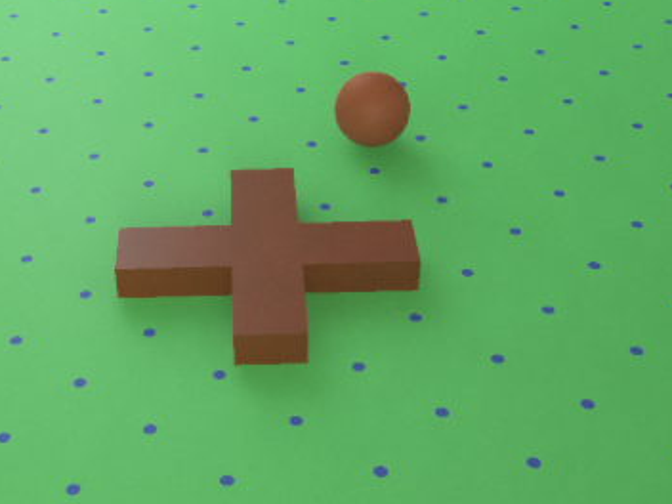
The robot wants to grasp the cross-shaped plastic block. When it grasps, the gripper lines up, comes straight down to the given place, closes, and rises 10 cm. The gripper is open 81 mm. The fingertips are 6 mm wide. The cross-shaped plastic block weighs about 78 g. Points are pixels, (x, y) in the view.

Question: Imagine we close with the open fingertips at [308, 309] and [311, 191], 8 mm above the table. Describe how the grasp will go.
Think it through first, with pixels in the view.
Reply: Way in: a finger hits the cross-shaped plastic block at [305, 297].
Answer: A finger hits the cross-shaped plastic block on the way in.
